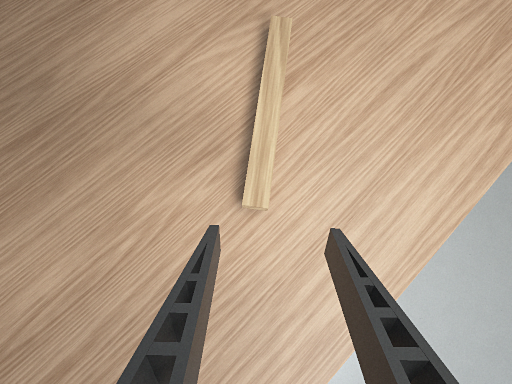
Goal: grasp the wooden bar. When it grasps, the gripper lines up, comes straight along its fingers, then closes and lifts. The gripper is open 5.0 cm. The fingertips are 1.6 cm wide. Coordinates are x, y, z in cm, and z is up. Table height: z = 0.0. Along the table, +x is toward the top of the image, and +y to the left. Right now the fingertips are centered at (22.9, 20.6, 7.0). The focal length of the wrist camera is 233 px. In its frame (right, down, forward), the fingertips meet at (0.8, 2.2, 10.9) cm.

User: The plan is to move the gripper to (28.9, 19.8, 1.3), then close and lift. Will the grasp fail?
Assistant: No

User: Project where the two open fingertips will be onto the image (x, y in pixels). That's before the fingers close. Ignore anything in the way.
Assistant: (242, 162) and (307, 164)
